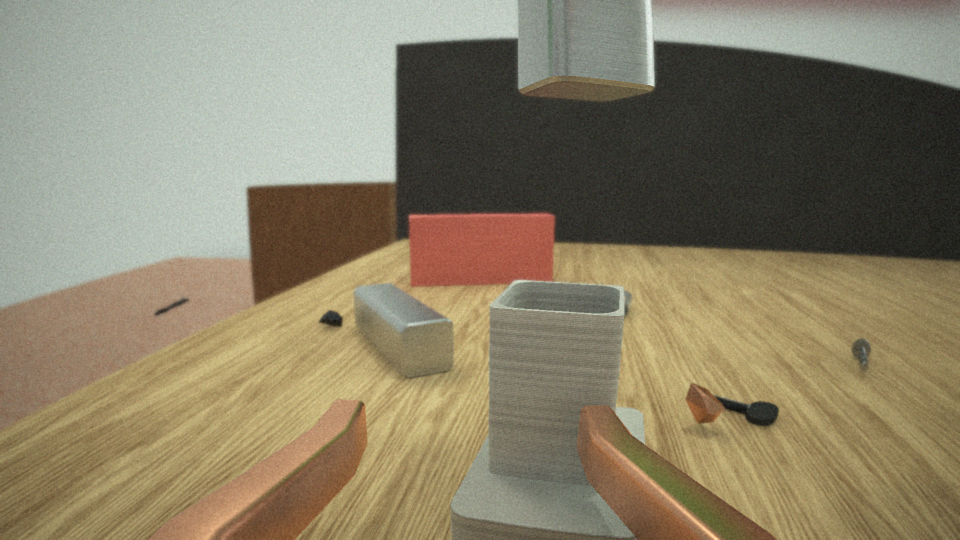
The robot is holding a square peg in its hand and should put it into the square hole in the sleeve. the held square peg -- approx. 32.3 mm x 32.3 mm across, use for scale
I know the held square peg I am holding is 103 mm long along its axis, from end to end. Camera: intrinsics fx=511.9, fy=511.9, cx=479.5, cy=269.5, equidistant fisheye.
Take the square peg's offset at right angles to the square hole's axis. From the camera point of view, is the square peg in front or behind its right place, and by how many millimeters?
In front, 11.5 mm

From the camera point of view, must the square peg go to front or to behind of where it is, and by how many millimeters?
To behind, 11.5 mm

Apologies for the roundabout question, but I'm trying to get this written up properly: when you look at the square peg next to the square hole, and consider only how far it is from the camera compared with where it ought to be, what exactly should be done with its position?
Move it farther from the camera

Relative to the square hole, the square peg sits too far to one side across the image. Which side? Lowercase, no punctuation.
right

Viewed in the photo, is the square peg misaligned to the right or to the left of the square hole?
Right

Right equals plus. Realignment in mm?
-5.5 mm
